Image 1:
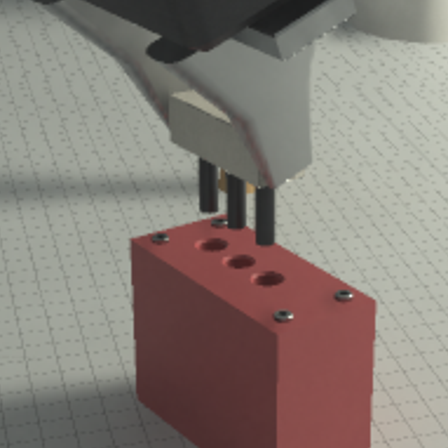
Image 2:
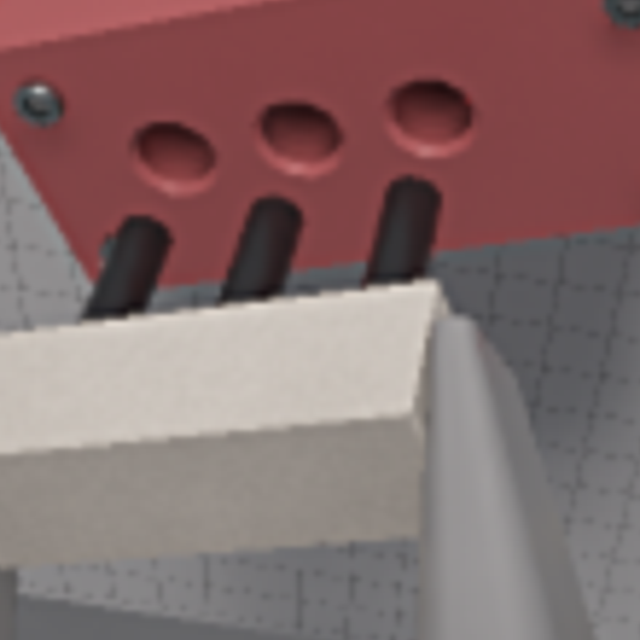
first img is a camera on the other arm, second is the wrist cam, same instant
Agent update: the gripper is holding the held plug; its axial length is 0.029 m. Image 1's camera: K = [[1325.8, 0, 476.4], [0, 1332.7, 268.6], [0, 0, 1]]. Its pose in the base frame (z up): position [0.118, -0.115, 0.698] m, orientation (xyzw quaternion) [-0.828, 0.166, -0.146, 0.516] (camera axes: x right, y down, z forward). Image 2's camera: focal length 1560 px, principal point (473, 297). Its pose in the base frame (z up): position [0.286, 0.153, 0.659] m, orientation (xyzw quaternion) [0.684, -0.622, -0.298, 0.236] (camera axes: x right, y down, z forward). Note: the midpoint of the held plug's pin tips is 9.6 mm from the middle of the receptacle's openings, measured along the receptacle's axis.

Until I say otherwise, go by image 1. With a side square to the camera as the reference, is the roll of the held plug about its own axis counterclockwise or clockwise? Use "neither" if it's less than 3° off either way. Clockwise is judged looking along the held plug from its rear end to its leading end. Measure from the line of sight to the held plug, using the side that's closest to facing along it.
Counterclockwise

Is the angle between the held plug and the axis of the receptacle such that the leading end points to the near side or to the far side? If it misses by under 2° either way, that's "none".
none

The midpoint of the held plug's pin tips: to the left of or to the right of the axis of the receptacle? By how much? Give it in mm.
0.6 mm left

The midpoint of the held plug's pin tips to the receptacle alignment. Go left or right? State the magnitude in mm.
0.6 mm right

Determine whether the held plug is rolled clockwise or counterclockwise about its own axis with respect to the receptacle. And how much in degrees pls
0°

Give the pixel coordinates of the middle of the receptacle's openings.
(239, 261)

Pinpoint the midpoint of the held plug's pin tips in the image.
(236, 225)

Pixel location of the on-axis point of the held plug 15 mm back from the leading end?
(235, 168)

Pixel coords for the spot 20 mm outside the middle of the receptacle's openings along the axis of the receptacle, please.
(238, 186)

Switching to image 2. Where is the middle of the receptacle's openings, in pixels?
(299, 139)

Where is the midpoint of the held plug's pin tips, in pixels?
(276, 217)

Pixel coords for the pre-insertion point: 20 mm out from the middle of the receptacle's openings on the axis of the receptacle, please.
(249, 299)

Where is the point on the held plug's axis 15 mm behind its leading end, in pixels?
(234, 347)

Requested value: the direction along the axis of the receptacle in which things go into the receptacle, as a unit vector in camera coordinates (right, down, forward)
[0.11, -0.69, 0.71]

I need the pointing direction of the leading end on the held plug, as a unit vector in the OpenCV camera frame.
[0.12, -0.69, 0.71]

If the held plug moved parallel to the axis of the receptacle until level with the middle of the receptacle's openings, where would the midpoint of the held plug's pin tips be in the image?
(298, 144)

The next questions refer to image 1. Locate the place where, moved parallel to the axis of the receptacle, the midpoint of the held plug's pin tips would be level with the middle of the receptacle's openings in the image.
(236, 261)
